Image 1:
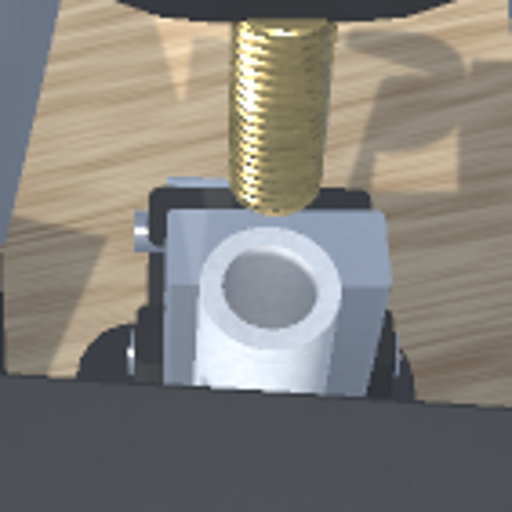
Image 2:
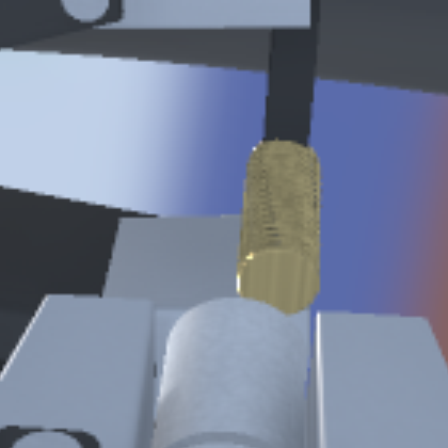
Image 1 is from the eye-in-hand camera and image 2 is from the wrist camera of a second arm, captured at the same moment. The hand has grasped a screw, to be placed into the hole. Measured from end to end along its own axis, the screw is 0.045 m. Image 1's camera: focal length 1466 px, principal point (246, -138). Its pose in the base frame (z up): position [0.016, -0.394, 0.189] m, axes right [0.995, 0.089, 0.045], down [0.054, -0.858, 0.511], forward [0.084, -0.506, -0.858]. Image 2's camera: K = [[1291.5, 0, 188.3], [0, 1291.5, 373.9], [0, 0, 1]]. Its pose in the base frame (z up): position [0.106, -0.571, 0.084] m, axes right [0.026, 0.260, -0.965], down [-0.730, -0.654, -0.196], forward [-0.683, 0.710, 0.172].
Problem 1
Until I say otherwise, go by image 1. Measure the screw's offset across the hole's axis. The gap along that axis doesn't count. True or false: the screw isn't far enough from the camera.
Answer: False
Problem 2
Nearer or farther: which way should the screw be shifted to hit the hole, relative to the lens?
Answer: Nearer
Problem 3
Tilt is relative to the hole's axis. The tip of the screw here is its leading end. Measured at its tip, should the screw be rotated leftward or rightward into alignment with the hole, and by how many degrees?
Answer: Leftward, 1.8°
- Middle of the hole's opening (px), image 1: (270, 286)
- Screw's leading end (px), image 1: (274, 179)
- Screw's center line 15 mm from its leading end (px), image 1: (281, 59)
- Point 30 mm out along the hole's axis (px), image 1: (296, 55)
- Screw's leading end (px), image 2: (277, 284)
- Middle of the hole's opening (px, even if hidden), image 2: (236, 353)
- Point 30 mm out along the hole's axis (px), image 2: (252, 171)
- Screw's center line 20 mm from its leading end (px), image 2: (283, 176)
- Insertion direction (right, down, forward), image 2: [-0.08, 0.65, -0.76]
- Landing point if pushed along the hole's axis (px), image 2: (274, 358)
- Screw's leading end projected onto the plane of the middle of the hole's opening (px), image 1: (266, 254)
